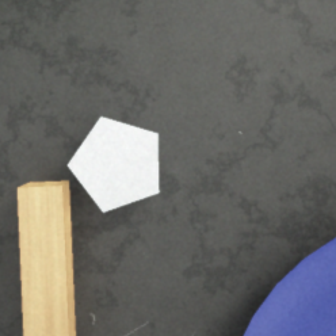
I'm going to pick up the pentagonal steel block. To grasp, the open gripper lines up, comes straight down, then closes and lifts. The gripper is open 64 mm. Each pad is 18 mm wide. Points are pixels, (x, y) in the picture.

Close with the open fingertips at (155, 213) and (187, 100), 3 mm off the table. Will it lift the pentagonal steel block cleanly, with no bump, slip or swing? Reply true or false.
false
